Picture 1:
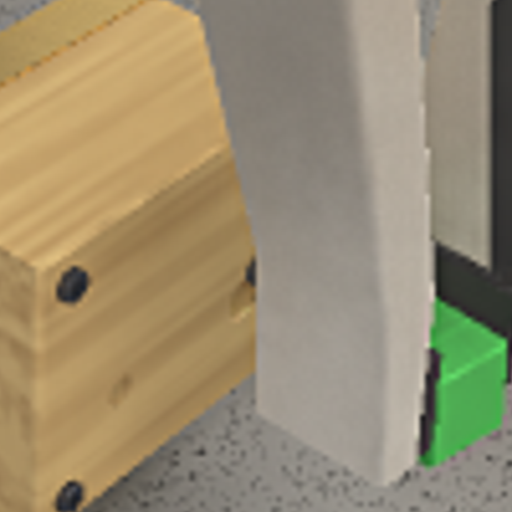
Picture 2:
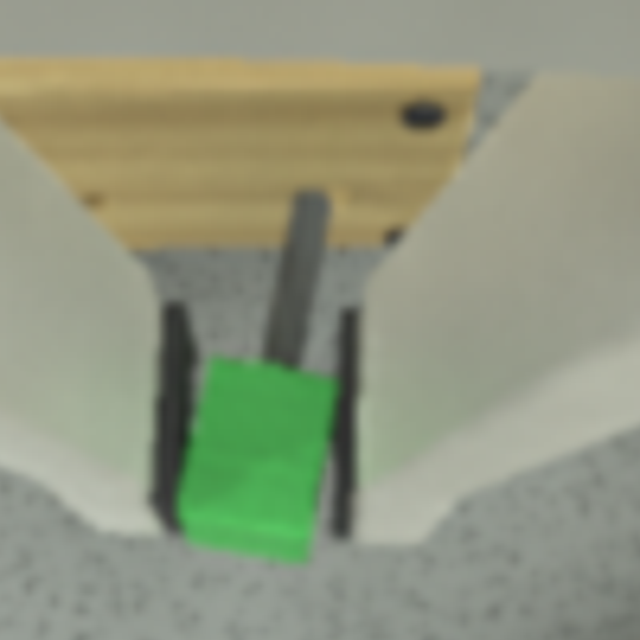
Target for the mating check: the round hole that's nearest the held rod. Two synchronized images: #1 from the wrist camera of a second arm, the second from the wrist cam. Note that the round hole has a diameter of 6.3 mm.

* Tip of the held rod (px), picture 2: (314, 196)
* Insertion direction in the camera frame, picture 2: [0.00, -0.97, 0.22]
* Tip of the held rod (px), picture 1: (256, 268)
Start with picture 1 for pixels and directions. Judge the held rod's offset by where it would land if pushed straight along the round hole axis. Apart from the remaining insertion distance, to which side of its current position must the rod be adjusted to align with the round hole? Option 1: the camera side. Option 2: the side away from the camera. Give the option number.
2
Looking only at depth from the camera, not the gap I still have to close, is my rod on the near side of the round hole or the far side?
It's on the near side.
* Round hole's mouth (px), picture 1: (244, 297)
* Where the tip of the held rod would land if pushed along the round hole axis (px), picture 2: (314, 175)
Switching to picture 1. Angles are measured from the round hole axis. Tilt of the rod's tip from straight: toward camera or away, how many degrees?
Away, 11°
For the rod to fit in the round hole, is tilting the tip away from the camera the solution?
No
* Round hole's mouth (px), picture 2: (325, 199)
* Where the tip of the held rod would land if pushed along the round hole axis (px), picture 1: (242, 260)
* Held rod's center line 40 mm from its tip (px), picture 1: (466, 404)
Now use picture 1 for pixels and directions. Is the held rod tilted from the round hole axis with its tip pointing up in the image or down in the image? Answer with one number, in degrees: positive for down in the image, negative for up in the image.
-4
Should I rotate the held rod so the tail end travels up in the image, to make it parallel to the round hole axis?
Yes
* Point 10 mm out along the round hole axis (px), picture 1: (300, 328)
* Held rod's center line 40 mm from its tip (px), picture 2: (245, 535)
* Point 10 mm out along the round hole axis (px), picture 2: (325, 279)
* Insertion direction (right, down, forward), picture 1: [-0.75, -0.38, 0.54]
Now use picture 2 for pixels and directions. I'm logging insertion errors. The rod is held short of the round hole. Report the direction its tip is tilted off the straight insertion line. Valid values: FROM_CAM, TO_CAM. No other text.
FROM_CAM
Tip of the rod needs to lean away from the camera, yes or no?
No
